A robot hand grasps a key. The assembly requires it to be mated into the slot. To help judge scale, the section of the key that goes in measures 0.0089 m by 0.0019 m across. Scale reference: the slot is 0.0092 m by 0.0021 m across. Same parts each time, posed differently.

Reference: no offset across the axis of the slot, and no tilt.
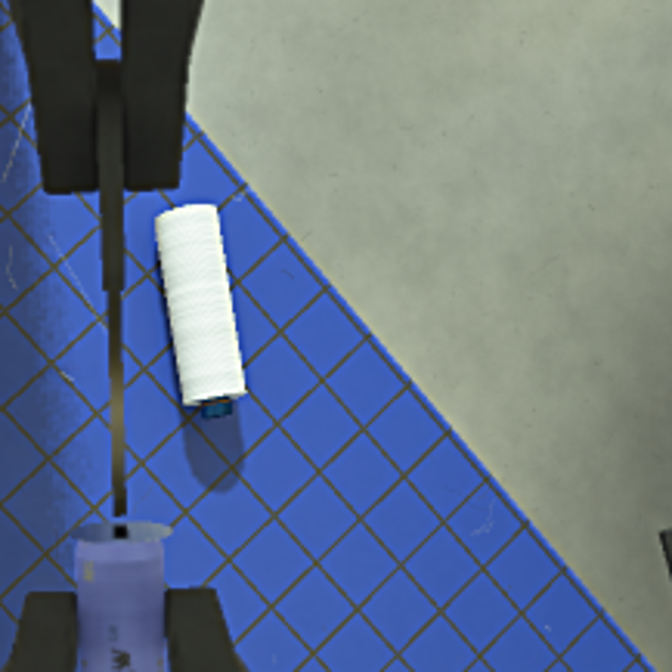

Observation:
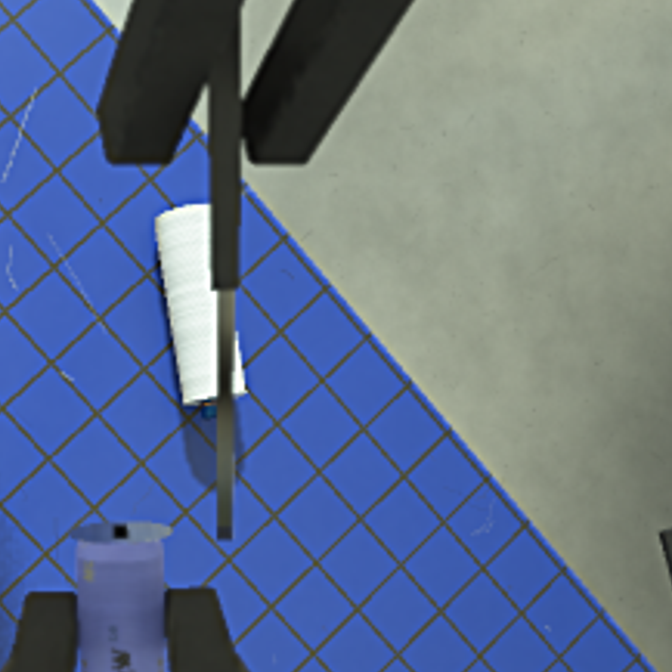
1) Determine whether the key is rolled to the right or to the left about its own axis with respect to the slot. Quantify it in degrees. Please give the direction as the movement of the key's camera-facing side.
left, 7 degrees
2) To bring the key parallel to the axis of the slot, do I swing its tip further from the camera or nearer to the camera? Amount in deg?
nearer, 8 degrees
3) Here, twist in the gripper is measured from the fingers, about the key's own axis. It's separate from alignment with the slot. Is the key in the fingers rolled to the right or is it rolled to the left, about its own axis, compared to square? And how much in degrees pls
left, 24 degrees
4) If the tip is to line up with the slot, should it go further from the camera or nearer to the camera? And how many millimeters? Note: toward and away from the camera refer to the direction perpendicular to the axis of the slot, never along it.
further, 16.3 mm

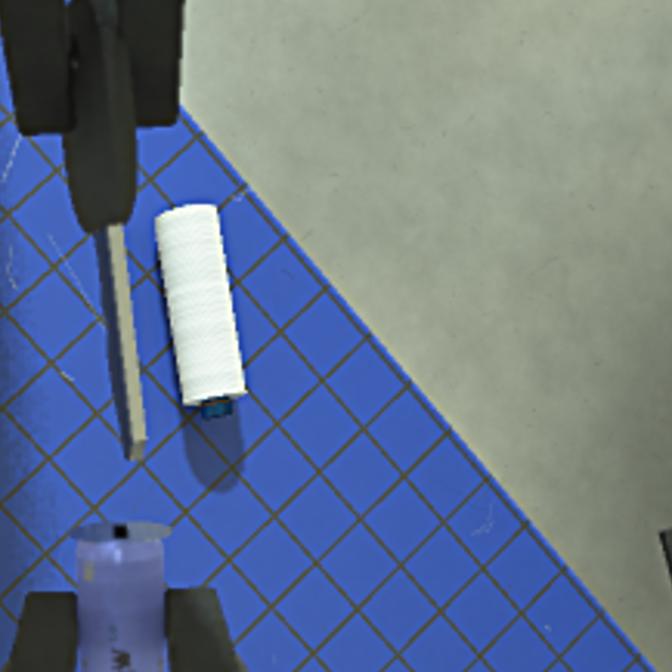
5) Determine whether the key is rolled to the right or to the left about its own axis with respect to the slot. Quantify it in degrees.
right, 14 degrees
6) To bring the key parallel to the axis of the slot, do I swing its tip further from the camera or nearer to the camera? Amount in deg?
0 degrees
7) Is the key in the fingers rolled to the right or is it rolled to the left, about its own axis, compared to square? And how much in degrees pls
right, 14 degrees
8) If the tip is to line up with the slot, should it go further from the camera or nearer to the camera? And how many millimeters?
nearer, 0.1 mm

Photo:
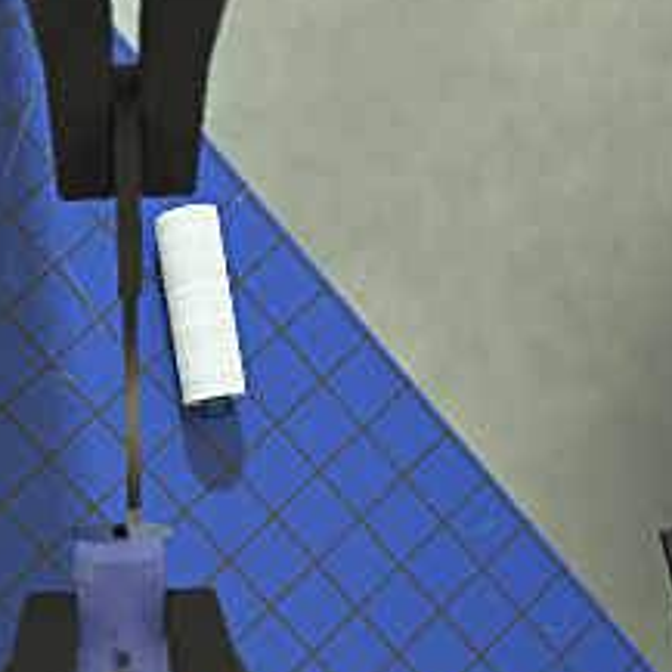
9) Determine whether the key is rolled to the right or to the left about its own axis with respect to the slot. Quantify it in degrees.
0 degrees
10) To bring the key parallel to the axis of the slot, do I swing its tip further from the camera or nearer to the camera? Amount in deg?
0 degrees
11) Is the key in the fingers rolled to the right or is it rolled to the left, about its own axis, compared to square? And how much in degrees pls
0 degrees
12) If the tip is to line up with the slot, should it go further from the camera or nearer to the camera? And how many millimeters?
further, 2.0 mm

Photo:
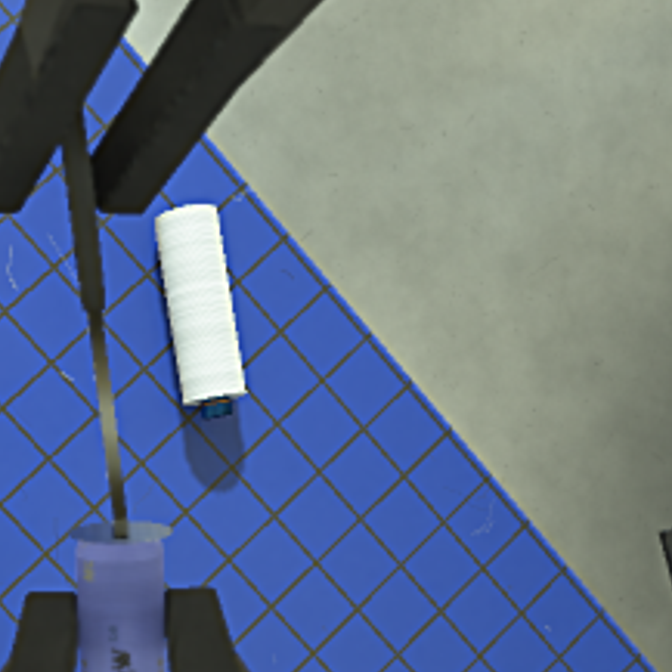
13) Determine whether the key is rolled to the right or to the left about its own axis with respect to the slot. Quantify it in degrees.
right, 2 degrees
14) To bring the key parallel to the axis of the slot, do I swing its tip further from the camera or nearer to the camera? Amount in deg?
0 degrees
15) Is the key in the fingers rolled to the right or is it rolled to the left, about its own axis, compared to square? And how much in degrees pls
left, 28 degrees
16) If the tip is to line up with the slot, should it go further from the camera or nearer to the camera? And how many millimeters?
further, 2.5 mm

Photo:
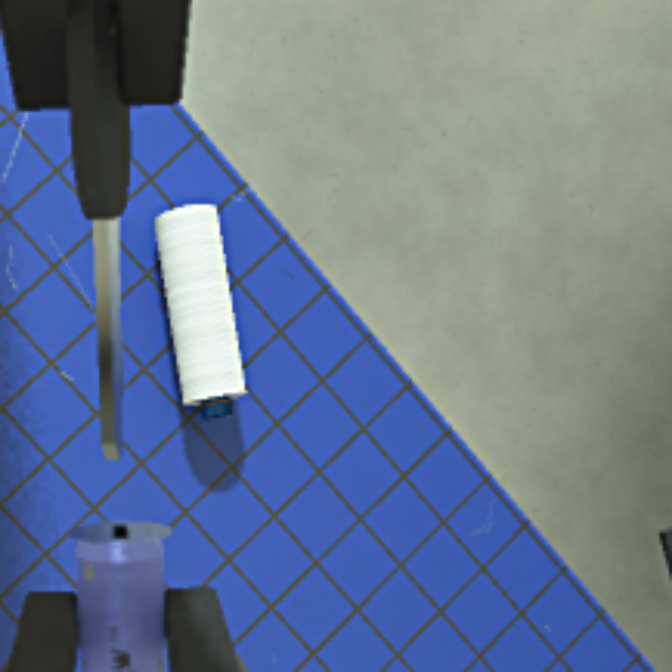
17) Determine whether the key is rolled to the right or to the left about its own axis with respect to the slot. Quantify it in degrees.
left, 9 degrees
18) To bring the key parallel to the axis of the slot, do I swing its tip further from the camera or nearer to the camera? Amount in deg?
nearer, 8 degrees
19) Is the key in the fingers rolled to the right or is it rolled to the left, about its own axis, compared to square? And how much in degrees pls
left, 9 degrees
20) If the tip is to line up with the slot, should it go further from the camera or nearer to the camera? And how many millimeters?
further, 4.4 mm

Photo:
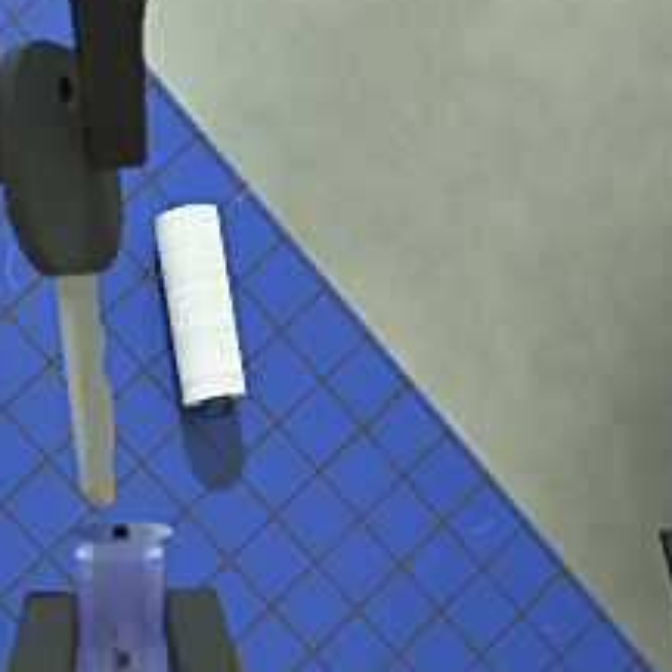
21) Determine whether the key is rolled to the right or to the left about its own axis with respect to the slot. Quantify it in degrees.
left, 25 degrees
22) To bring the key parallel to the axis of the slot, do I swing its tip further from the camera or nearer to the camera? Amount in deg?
0 degrees
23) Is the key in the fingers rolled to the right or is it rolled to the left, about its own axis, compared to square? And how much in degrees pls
left, 25 degrees
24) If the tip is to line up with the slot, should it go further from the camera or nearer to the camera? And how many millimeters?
further, 2.7 mm

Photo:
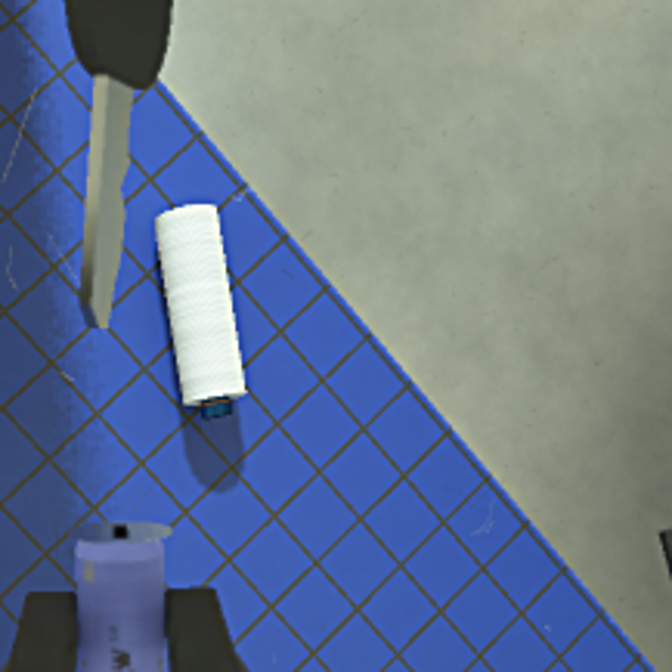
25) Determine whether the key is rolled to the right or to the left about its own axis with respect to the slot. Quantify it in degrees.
left, 24 degrees
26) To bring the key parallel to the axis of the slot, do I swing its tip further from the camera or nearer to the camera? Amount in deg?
nearer, 2 degrees
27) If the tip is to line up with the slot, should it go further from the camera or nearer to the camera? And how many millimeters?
nearer, 2.5 mm
